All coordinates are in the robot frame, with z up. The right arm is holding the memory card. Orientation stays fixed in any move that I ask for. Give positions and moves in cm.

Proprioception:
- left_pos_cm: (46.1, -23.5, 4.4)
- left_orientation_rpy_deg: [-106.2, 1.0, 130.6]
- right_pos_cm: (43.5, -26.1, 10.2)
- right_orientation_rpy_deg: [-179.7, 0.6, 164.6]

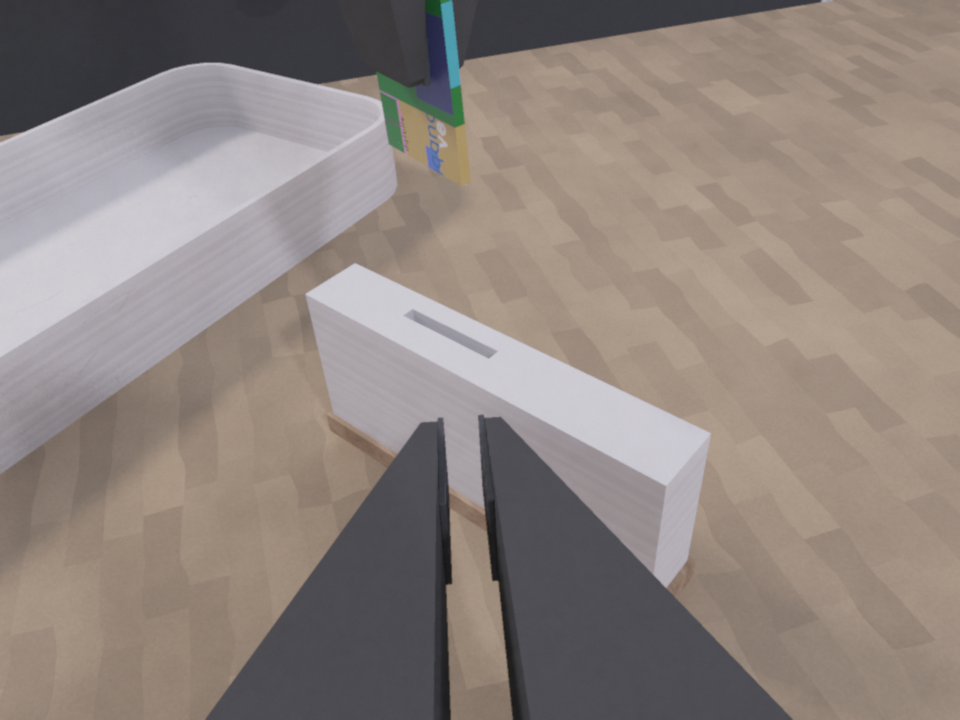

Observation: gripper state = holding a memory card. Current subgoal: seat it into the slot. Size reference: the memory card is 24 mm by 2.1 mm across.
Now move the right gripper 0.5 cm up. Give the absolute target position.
(43.5, -26.1, 10.7)
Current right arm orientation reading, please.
[-179.7, 0.6, 164.6]
